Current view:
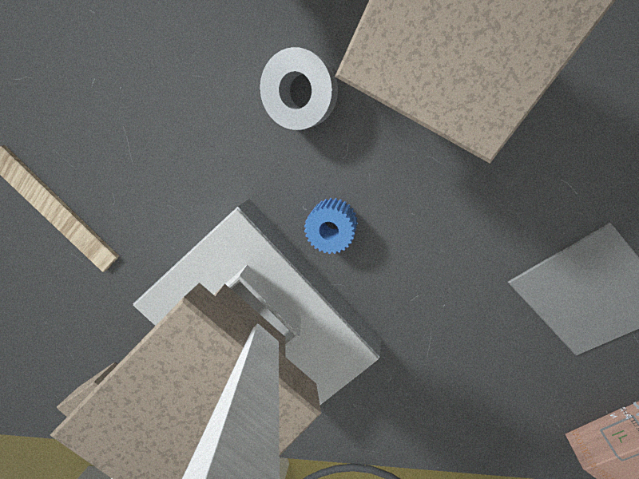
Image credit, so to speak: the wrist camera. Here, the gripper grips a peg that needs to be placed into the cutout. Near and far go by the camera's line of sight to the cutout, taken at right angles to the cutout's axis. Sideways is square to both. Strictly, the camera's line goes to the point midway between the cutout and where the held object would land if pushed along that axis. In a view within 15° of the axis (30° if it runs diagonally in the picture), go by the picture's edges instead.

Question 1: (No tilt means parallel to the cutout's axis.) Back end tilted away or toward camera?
toward
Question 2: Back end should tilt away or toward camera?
away
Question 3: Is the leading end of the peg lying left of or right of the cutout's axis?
Left
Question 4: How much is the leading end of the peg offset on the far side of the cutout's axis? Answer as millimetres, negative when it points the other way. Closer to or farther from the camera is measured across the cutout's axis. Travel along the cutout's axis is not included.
-1.4
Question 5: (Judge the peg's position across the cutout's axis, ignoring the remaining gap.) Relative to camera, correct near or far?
Far
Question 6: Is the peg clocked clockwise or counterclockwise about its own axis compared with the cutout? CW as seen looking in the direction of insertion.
Counterclockwise
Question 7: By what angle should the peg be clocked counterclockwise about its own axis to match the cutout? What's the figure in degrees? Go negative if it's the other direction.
-4
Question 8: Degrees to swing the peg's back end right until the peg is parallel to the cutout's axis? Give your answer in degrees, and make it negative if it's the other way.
-2
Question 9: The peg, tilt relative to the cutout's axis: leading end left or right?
Left
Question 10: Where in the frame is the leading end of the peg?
(227, 340)
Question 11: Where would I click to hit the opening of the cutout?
(239, 333)
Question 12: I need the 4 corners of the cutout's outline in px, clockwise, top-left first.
(184, 330), (239, 281), (293, 335), (238, 381)
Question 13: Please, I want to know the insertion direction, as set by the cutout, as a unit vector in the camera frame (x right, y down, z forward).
[-0.02, -0.21, 0.98]
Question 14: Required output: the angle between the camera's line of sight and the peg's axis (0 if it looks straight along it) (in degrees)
26°
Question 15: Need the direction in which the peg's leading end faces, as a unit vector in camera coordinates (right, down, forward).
[-0.11, -0.12, 0.99]
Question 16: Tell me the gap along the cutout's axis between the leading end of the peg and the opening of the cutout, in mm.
11.6 mm
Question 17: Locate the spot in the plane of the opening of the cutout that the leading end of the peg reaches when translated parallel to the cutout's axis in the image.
(233, 328)
